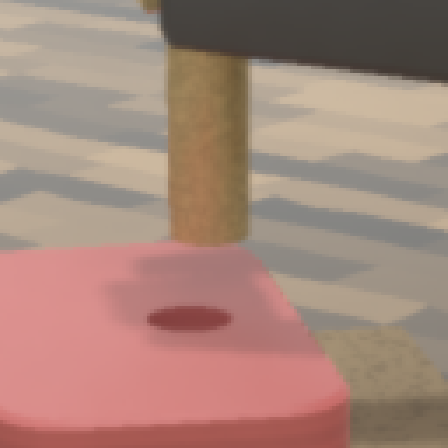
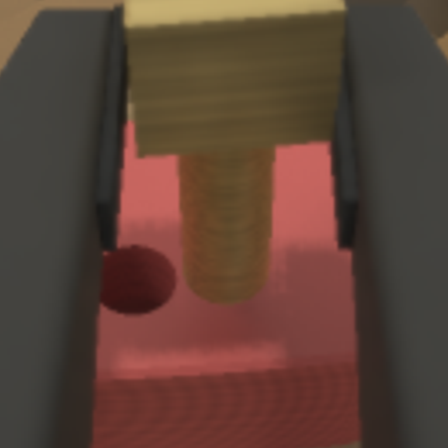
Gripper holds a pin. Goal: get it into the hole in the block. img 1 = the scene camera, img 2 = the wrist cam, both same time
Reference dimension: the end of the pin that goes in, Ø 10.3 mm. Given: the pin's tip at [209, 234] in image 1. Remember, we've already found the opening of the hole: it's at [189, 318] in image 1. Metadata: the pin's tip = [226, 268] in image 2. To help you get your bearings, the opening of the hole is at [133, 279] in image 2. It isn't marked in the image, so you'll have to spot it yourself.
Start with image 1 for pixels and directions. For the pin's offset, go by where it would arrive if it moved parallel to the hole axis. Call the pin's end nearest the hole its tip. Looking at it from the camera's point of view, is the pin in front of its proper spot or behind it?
behind

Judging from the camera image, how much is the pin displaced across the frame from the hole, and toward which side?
3 mm toward the right

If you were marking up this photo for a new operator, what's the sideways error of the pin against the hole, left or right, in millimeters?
Right, 3 mm

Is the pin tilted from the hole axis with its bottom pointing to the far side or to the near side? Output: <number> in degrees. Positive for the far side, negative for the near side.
2

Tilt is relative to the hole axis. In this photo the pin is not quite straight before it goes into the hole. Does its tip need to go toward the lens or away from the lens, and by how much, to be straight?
Toward the lens, 2°
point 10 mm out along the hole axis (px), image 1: [188, 242]
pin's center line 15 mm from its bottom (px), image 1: [208, 122]
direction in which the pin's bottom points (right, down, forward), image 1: [0.07, 0.95, 0.32]
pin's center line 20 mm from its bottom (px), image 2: [226, 161]
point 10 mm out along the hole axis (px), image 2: [131, 232]
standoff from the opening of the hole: 0.008 m
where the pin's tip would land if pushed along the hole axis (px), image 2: [224, 304]
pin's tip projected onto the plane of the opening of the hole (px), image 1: [210, 290]

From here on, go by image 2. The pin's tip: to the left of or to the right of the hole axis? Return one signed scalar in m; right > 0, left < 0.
0.011

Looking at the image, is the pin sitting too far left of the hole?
No
